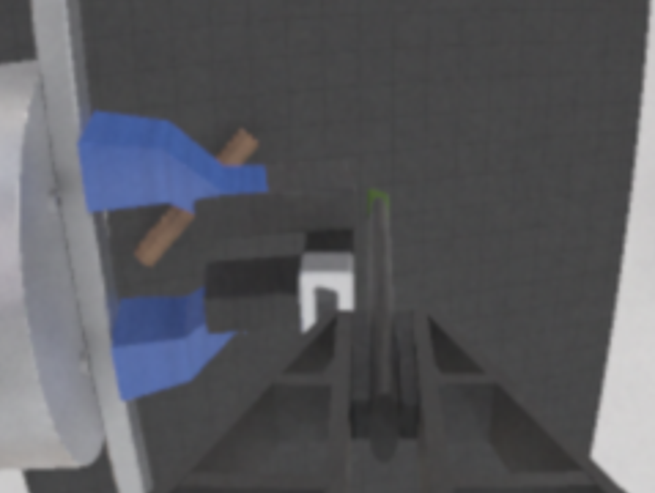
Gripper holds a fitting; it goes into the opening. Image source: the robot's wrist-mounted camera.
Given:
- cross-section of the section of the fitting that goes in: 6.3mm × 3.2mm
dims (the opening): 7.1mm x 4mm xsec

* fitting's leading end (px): (377, 206)
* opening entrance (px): (326, 304)
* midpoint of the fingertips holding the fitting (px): (381, 327)
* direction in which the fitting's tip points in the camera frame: [0.00, -0.50, 0.86]
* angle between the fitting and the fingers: 0°
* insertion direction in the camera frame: [0.00, -0.50, 0.86]

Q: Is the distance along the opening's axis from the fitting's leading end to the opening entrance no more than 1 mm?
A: yes
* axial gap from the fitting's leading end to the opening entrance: 0.6 mm

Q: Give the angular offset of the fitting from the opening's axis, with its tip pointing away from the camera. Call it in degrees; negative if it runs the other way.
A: 0

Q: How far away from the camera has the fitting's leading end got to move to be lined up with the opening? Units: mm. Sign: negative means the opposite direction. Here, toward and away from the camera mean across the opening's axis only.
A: 18.7

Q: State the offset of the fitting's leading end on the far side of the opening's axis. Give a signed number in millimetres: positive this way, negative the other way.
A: -18.7
